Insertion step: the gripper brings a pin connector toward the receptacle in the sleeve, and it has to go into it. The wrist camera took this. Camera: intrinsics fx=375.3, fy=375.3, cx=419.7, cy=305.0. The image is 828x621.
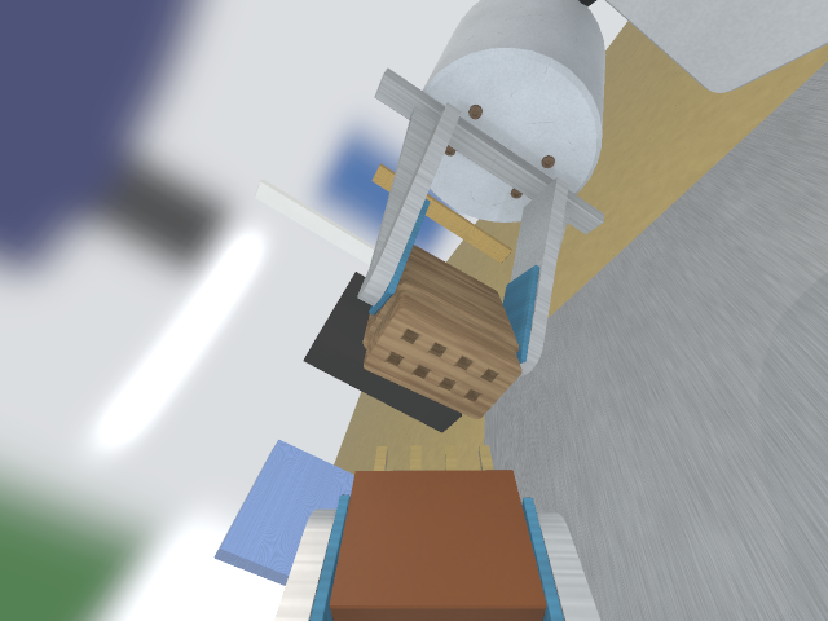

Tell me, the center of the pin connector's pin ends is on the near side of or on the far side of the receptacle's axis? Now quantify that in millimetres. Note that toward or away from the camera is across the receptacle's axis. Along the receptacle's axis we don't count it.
Far side, 15.8 mm

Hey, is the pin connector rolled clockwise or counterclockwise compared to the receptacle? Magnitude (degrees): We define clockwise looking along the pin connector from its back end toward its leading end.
Counterclockwise, 32°

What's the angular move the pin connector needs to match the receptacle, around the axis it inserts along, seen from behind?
32 degrees clockwise

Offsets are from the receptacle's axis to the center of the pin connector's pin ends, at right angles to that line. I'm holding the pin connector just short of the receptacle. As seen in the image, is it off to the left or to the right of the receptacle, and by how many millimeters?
To the left, 3.6 mm

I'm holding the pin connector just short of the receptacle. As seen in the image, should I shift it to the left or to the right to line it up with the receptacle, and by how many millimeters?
To the right, 3.6 mm

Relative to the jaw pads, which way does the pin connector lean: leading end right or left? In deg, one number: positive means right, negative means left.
-1

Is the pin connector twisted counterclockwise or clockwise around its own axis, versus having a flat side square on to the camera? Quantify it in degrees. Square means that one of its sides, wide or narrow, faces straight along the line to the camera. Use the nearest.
Clockwise, 1°
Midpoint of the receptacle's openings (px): (443, 368)
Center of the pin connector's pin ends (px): (433, 461)
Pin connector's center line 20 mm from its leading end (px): (435, 545)
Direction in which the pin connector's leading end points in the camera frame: [0.01, -0.45, 0.89]
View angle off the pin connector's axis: 49°
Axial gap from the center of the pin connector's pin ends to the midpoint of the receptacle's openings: 15.5 mm
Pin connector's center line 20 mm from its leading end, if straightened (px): (435, 547)
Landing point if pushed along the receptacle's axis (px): (431, 414)
